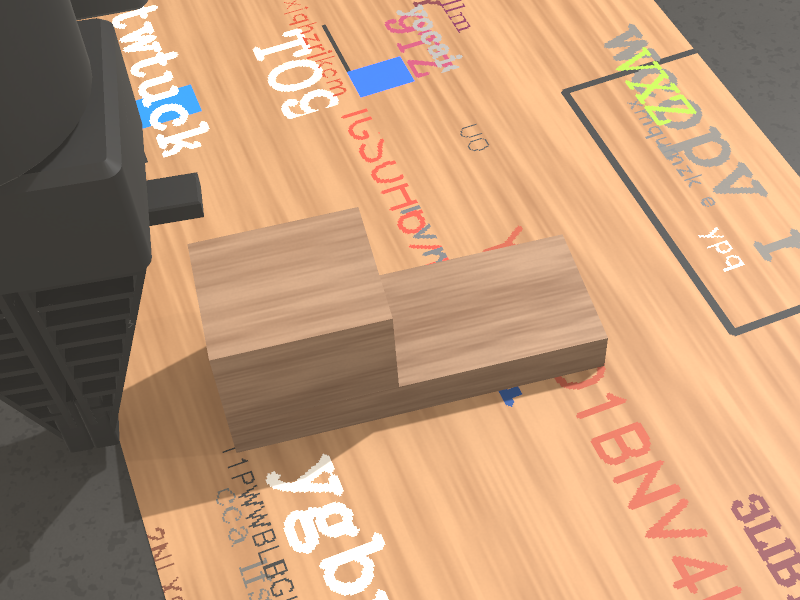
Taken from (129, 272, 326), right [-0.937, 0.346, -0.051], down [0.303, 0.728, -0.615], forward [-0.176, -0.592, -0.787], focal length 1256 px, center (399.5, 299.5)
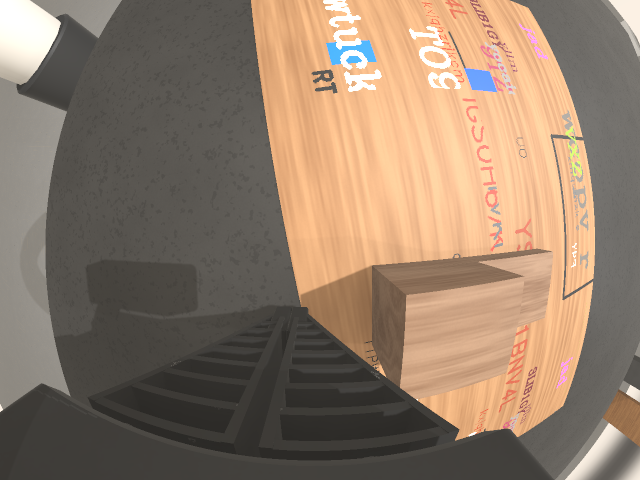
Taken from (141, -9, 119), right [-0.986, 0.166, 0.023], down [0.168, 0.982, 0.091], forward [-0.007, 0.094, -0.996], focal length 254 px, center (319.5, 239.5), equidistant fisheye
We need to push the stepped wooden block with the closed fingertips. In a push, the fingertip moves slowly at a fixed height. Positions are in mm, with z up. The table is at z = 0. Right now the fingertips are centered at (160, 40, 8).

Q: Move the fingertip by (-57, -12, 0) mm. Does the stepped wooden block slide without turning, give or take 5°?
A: No

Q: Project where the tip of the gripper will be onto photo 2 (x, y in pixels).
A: (407, 281)

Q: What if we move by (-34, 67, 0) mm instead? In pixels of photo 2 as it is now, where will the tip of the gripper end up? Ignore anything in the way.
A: (374, 413)
